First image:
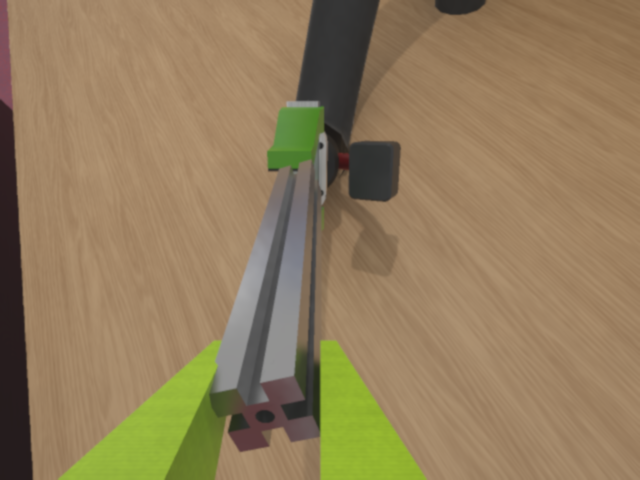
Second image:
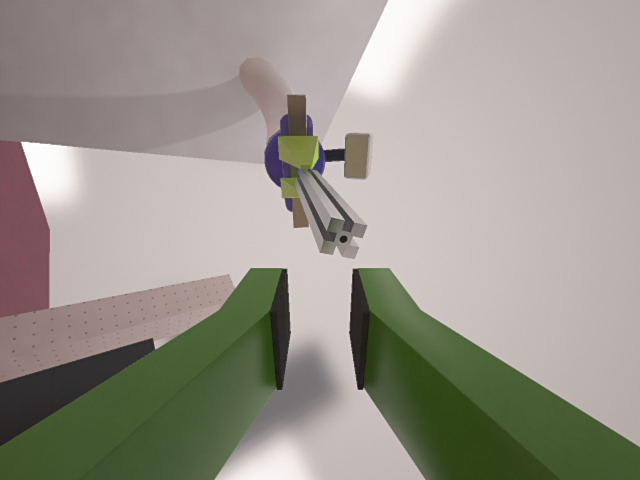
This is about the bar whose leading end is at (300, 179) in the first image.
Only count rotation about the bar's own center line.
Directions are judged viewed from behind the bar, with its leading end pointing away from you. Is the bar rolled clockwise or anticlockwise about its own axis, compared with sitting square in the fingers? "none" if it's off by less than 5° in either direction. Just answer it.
anticlockwise
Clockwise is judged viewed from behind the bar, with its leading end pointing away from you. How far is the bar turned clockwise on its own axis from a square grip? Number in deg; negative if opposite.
-17
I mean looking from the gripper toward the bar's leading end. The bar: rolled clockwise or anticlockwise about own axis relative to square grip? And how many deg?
anticlockwise, 17°
